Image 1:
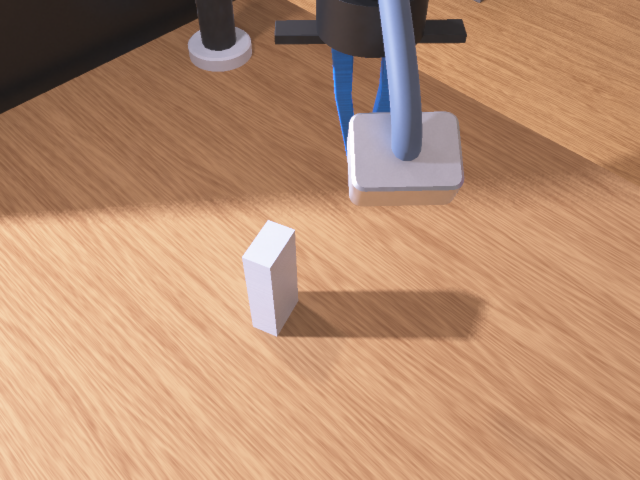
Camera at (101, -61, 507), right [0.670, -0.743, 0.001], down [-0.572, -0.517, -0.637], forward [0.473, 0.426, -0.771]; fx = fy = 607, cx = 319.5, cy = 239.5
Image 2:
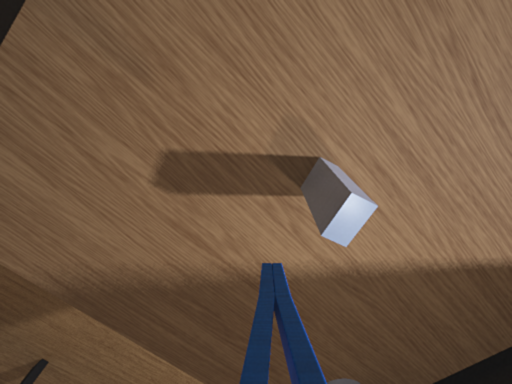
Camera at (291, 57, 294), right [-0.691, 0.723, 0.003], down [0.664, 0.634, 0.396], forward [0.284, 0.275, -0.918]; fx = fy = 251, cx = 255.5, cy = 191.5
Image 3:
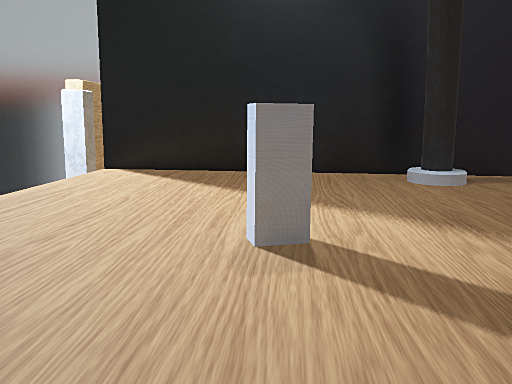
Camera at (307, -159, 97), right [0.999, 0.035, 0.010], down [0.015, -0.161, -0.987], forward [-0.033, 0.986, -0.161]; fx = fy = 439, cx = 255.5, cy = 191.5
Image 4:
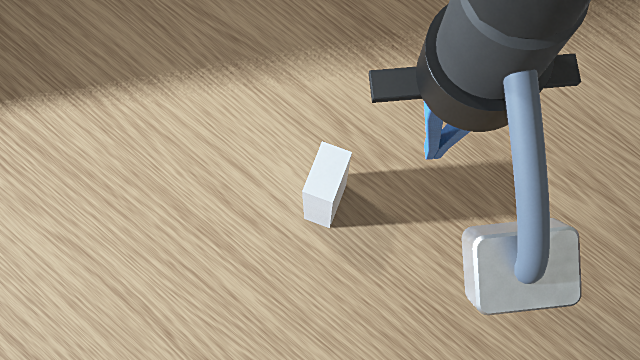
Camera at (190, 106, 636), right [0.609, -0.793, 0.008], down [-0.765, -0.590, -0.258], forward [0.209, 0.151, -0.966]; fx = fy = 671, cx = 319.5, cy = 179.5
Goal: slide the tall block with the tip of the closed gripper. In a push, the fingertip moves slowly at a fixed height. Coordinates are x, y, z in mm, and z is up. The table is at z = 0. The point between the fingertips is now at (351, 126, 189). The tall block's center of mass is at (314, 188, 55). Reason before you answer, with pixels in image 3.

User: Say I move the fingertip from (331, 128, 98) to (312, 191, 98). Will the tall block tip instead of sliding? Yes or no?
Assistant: Center of mass: (278, 174)
Path: (309, 119) to (278, 119)
The push is 98 mm up, and the edge of the base is 13 mm past the center of mass.
Tipping takes table friction over about 0.1, and most tables have more.
Answer: Yes
